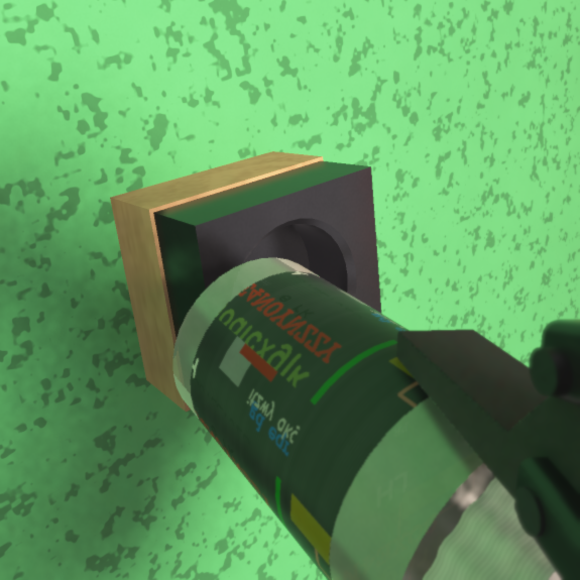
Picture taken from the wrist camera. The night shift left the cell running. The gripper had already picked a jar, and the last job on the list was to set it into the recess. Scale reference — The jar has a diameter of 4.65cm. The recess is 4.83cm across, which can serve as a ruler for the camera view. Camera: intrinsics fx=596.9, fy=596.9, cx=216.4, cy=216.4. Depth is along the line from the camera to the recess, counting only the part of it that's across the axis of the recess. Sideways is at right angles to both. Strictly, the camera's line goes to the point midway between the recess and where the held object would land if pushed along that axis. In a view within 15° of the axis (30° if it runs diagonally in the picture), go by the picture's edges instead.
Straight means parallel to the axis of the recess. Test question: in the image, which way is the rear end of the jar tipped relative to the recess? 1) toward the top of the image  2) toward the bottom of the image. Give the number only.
2
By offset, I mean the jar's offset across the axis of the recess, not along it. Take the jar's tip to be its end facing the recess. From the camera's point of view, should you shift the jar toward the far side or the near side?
The far side
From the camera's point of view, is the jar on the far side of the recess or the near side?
The near side
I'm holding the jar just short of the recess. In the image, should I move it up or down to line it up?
up
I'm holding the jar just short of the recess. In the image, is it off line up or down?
down
